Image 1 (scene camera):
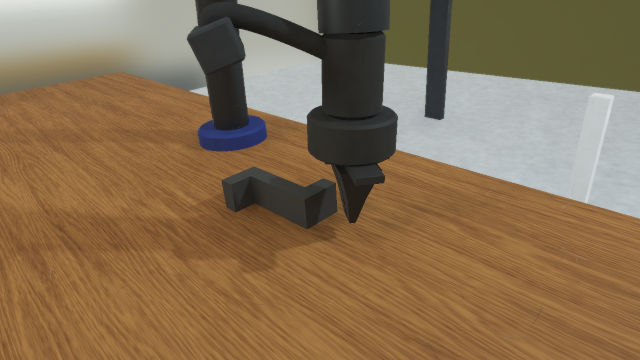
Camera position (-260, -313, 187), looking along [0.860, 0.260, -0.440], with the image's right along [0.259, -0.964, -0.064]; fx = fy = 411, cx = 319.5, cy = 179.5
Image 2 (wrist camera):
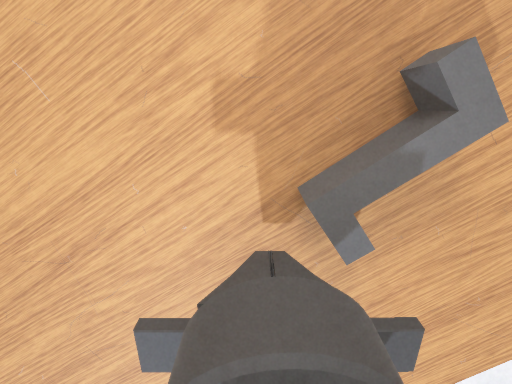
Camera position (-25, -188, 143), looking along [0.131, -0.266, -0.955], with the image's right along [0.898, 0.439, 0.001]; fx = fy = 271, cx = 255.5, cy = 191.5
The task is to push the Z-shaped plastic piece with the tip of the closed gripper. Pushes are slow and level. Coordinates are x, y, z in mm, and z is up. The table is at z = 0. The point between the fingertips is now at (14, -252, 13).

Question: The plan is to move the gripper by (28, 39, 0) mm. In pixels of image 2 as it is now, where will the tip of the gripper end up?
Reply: (352, 213)

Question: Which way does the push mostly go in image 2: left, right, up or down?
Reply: right

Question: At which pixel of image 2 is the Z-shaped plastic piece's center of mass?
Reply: (387, 159)

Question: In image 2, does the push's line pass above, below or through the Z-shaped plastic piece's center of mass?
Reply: Below it

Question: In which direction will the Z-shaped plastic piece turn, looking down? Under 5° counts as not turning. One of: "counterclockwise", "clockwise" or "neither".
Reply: counterclockwise
